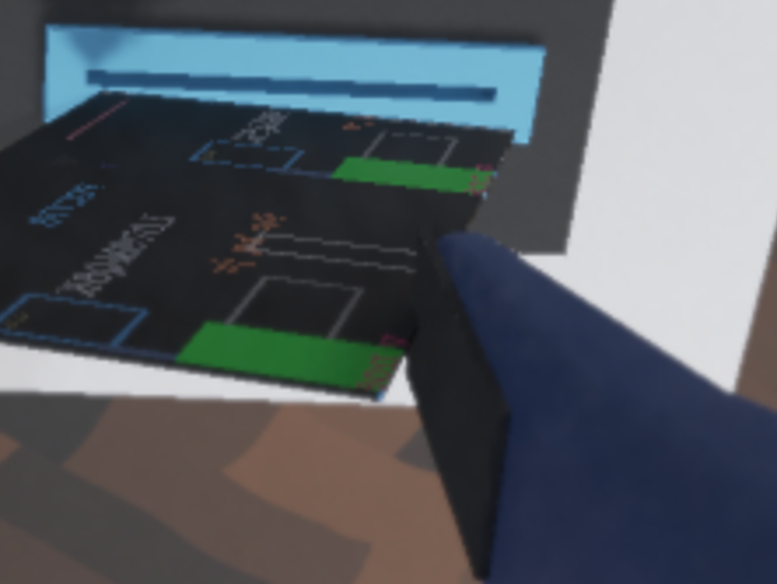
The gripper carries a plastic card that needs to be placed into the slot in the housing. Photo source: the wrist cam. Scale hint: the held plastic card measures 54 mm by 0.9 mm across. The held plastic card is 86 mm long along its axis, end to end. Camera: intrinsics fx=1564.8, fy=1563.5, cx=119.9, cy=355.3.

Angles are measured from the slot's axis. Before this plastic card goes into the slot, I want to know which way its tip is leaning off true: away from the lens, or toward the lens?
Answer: Away from the lens

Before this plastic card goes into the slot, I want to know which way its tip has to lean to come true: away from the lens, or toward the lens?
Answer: Toward the lens

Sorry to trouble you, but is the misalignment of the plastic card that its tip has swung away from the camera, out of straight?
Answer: Yes

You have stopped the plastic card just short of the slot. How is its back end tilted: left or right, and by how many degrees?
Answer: Left, 17°

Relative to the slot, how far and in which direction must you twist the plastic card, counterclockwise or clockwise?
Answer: Twist it 3° clockwise.

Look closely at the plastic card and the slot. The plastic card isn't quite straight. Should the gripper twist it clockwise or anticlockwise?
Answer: clockwise

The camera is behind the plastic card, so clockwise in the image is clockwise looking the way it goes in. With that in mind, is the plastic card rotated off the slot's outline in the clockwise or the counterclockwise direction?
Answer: It's rotated off in the counterclockwise direction.
